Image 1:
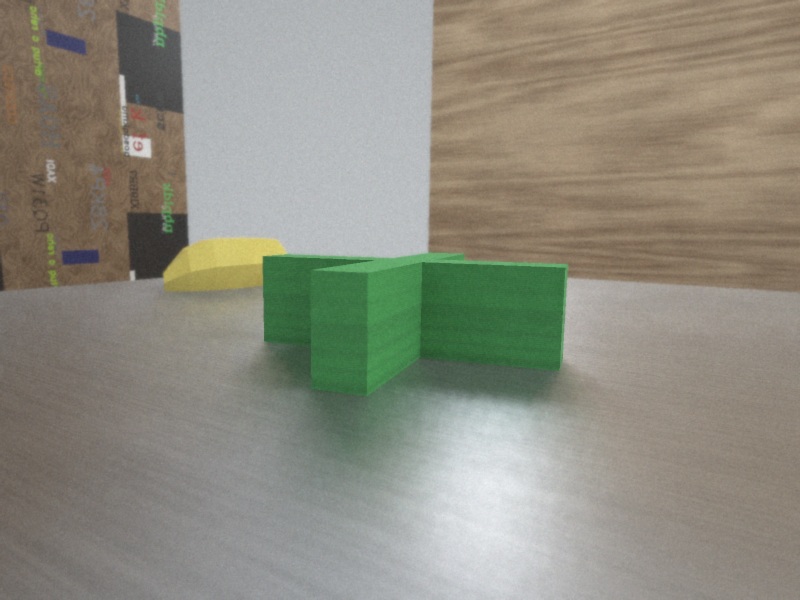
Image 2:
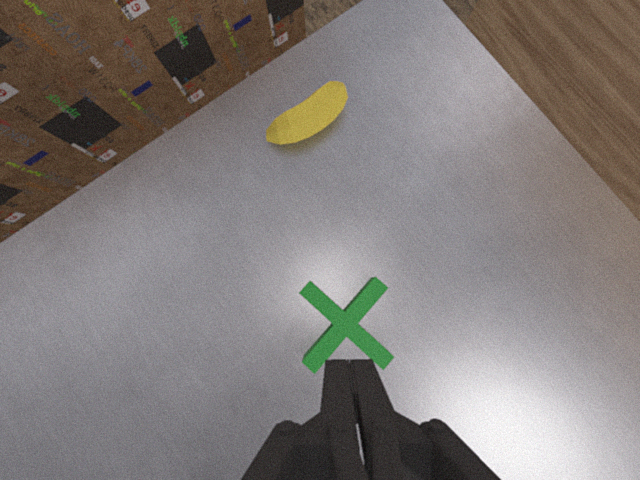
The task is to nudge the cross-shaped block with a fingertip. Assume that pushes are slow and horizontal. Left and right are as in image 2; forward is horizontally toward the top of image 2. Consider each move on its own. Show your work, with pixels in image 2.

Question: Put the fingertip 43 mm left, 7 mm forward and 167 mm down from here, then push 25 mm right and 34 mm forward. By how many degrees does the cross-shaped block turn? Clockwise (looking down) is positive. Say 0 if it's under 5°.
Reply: Center of mass: [344, 322]
Path: [289, 315] to [315, 277]
Looking along the push, its line passes 45 mm left of the center of mass.
Pushing on the left turns it clockwise.
Answer: 26

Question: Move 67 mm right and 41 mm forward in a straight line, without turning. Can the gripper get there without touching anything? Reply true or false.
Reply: Path of the gripper's tip: [349, 372] to [504, 273]
Height above the table: 175 mm to 175 mm
Nothing is in the way.
Answer: true
